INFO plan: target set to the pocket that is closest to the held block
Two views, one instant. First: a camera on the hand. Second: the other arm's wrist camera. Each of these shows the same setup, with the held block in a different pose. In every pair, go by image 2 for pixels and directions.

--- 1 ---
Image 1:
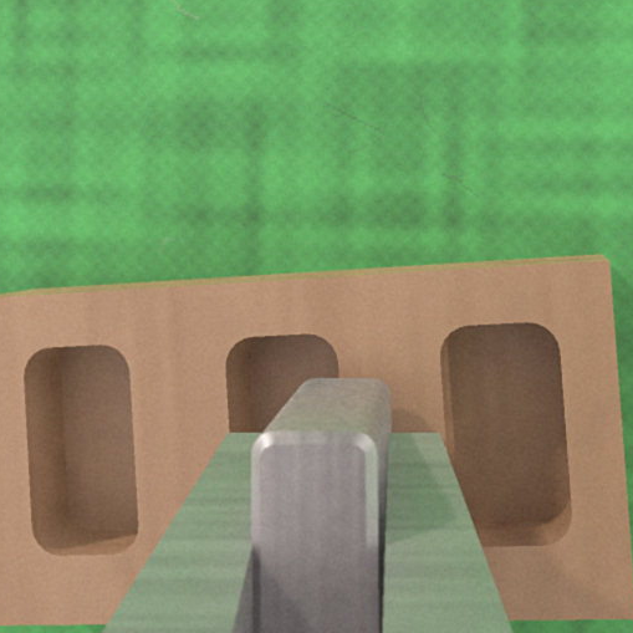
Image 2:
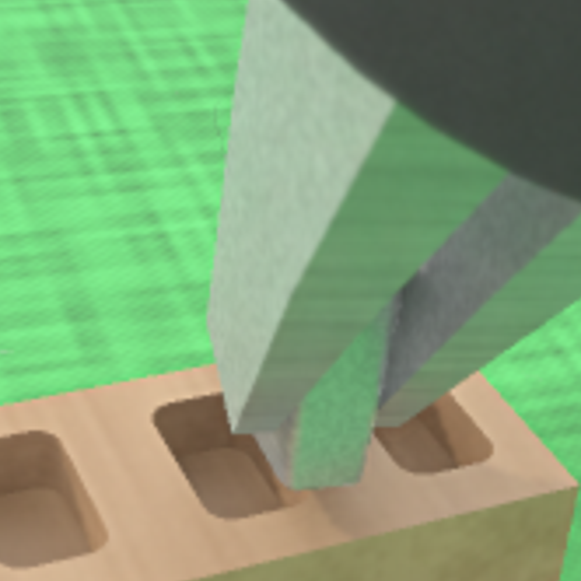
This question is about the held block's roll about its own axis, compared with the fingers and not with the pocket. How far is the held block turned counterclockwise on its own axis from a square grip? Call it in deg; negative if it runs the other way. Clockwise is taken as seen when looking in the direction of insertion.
0
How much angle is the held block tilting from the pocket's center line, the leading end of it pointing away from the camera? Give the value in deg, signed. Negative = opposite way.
-3
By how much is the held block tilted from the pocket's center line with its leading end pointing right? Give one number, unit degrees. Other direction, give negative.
-6
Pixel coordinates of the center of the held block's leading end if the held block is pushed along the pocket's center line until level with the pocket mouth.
(293, 455)

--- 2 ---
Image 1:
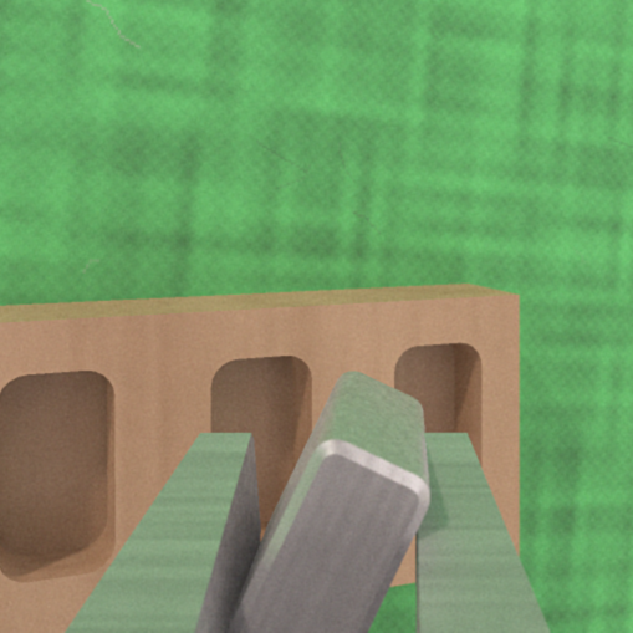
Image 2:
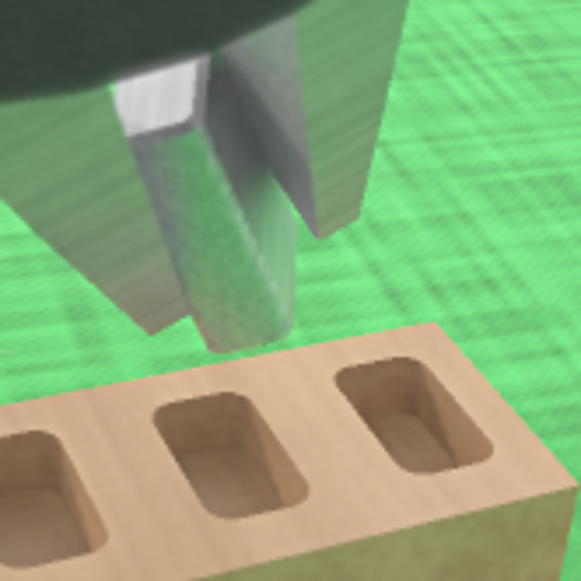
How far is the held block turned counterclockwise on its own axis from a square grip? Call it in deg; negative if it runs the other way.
-26
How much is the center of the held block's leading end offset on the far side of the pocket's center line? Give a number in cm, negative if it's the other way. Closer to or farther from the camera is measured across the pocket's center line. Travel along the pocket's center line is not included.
0.40
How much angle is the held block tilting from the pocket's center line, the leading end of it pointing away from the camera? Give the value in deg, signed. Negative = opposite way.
9
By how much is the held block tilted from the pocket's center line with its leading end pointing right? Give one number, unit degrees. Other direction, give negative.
21
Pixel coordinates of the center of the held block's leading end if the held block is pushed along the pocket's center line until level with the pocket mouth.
(250, 433)

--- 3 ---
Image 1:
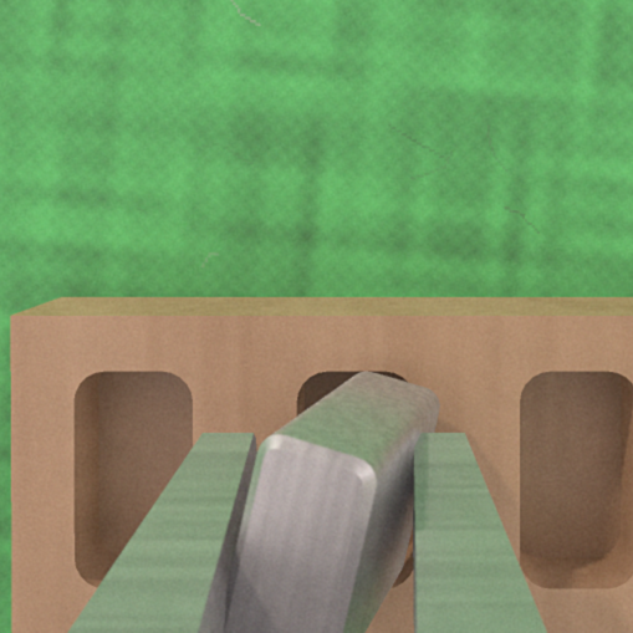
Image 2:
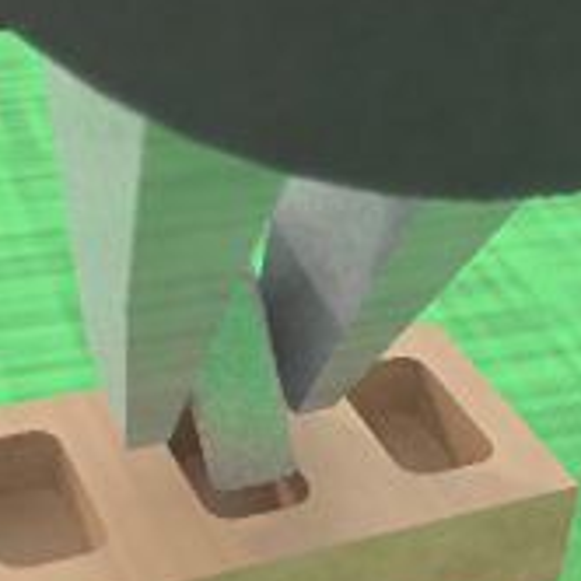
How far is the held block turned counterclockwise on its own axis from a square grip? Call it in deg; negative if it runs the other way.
-13
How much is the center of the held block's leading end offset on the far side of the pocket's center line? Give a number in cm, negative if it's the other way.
0.21
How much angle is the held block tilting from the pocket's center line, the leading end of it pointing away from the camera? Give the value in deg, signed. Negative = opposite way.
4
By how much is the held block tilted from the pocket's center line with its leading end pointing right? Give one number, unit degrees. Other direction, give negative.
12
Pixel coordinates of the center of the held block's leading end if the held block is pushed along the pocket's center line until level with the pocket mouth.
(244, 442)

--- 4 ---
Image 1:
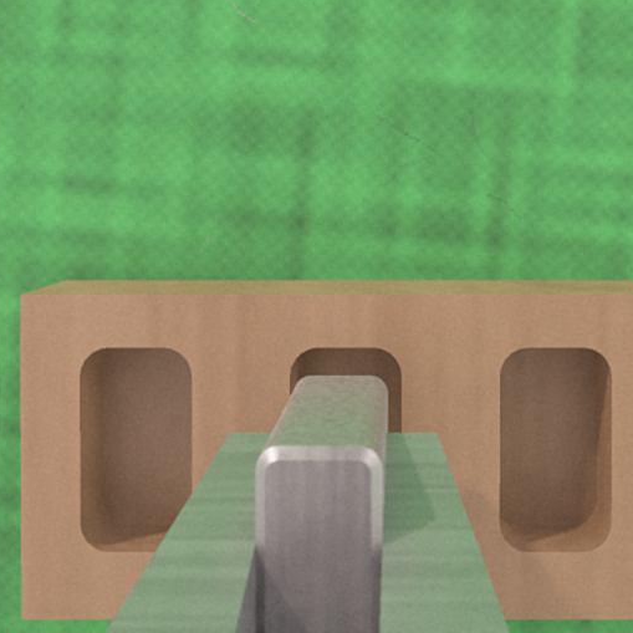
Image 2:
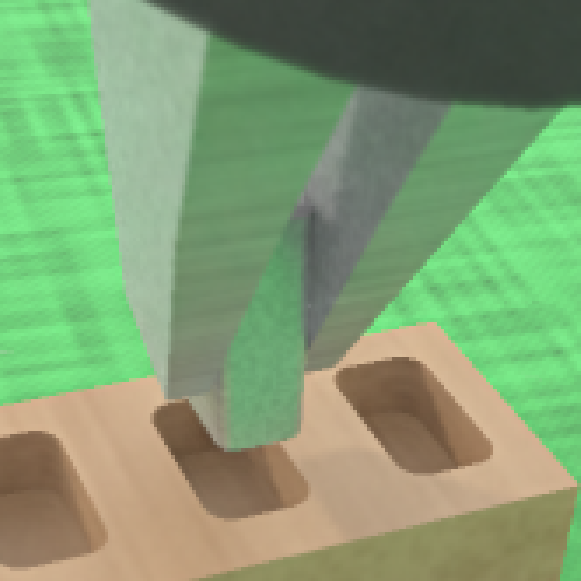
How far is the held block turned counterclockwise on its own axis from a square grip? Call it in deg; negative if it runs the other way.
0
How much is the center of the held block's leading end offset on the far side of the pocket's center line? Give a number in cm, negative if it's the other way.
0.00
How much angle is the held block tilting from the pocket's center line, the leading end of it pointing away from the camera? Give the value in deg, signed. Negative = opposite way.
0
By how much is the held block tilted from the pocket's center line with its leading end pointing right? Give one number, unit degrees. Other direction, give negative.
0
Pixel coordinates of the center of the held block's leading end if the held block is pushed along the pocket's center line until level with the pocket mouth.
(229, 452)
